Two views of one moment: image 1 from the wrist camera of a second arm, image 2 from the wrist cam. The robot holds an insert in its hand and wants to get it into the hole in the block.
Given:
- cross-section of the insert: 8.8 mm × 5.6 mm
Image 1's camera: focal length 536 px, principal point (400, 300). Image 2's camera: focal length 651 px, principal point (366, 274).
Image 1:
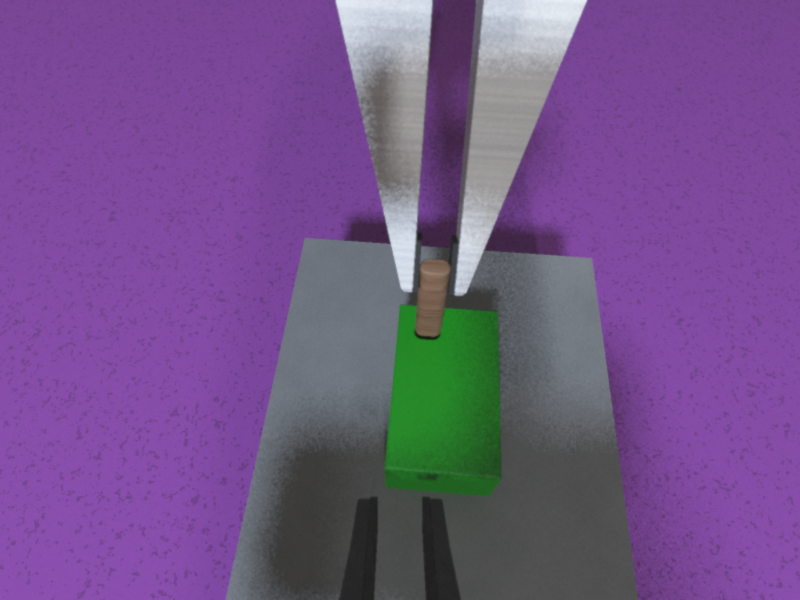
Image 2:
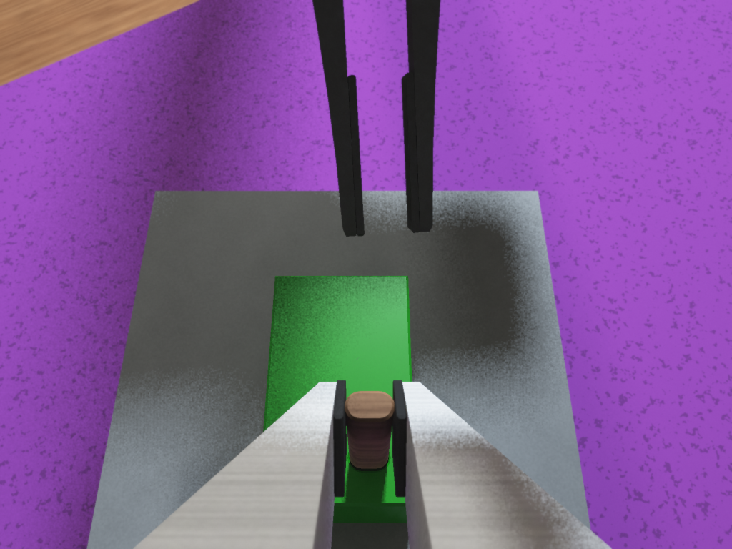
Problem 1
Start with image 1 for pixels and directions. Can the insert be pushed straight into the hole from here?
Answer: Yes. It's lined up and straight, so push it straight in.
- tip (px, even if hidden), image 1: (427, 329)
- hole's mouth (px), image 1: (427, 331)
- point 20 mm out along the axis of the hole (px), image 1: (431, 301)
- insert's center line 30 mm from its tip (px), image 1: (433, 281)
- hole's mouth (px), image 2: (369, 457)
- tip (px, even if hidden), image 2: (368, 456)
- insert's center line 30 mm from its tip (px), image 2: (369, 418)
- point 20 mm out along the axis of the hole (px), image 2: (369, 434)
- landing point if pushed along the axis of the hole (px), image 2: (368, 457)
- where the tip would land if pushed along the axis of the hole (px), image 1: (427, 331)
